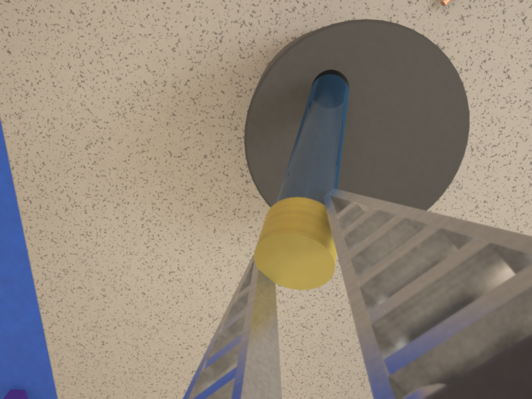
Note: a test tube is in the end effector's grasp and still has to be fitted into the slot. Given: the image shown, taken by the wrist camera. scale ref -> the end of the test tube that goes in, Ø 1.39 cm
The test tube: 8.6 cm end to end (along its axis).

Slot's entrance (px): (330, 89)
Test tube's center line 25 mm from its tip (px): (323, 123)
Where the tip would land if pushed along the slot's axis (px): (328, 90)
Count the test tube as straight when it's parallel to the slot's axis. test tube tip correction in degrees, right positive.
-11.1
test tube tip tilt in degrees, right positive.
11.1
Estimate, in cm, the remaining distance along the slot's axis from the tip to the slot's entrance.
Unclear from nearly end-on: roughly 0.00 to 1.40 cm. A look from the side would settle it.
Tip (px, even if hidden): (330, 91)
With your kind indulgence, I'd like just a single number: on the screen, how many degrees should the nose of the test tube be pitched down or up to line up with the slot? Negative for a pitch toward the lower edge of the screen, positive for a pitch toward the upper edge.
-16.9°
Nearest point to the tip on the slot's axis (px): (331, 90)
